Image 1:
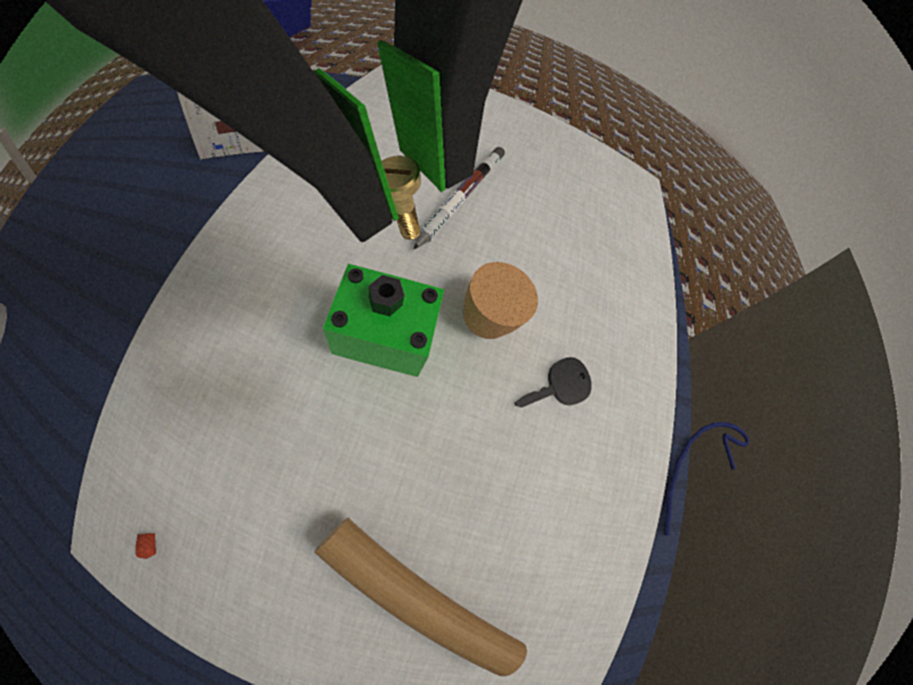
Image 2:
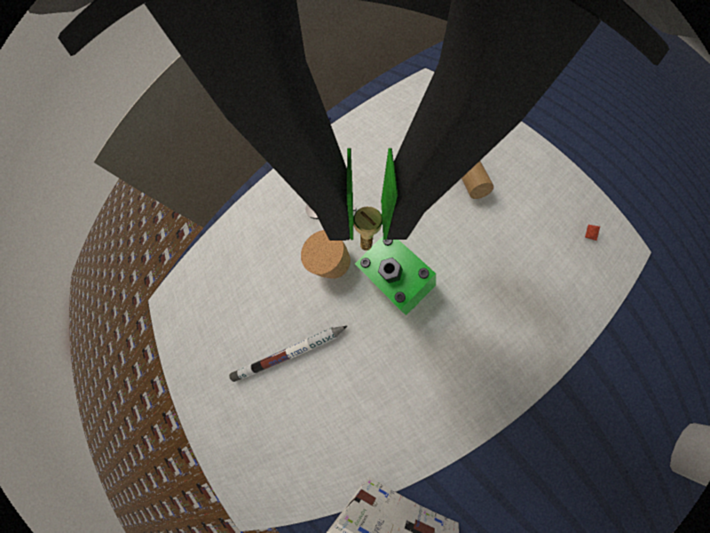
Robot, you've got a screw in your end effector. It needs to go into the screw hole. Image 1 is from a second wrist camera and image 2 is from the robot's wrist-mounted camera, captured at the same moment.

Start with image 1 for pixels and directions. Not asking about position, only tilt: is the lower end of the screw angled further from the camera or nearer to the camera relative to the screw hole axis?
further
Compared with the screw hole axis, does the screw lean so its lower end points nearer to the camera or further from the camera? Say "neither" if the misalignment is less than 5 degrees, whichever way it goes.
further
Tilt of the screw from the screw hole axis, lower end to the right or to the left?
right
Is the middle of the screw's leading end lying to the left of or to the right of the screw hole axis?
right
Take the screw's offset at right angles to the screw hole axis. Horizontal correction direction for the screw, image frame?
left
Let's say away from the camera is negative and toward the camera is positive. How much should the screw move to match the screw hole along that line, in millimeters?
+1.7 mm
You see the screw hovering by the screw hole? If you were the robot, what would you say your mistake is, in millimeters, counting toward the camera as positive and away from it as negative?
-1.7 mm
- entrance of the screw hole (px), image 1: [386, 289]
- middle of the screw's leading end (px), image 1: [410, 232]
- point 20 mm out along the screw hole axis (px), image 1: [390, 261]
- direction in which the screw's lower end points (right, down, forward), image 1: [0.01, 0.18, 0.98]
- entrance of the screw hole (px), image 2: [389, 268]
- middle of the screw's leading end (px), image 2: [366, 245]
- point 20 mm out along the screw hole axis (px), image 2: [382, 257]
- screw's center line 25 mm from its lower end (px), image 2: [367, 222]
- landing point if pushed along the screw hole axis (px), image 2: [381, 266]
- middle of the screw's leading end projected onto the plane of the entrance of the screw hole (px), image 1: [399, 287]
